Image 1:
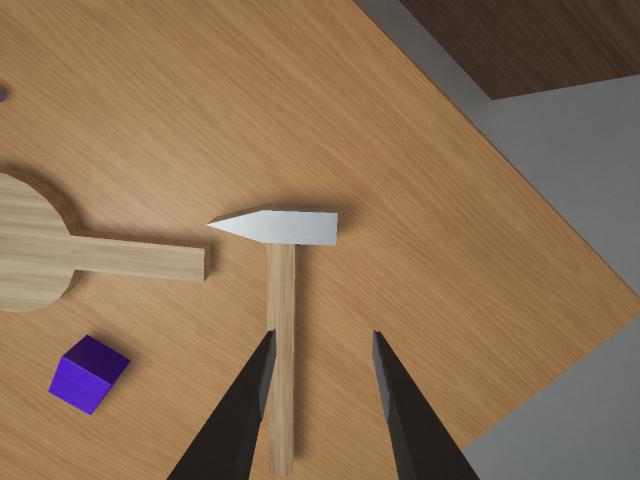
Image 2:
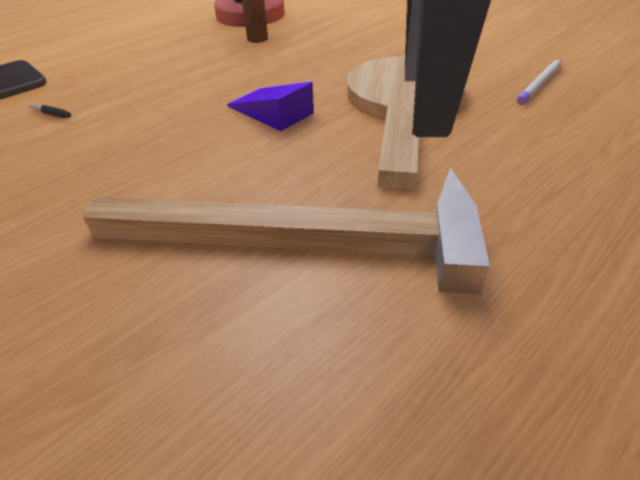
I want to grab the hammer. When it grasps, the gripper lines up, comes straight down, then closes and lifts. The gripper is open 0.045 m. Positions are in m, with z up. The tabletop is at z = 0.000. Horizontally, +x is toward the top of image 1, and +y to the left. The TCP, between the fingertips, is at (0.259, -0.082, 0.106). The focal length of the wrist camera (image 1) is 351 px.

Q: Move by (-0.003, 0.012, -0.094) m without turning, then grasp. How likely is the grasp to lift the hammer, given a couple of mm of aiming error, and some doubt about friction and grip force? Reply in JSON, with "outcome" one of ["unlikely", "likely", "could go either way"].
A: {"outcome": "unlikely"}

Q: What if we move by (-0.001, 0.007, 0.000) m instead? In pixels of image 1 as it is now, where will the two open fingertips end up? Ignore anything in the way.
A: (260, 343) and (356, 344)

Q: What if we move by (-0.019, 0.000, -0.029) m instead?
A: (284, 340) and (364, 340)

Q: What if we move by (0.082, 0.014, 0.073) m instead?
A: (140, 193) and (366, 194)

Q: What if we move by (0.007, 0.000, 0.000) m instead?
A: (275, 328) and (373, 328)

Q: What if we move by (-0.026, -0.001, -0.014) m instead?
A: (283, 368) and (368, 369)

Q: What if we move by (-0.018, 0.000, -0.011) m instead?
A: (280, 360) and (368, 361)

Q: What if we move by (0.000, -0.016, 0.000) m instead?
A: (310, 341) and (407, 342)

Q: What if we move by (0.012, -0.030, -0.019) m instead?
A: (339, 299) and (428, 299)
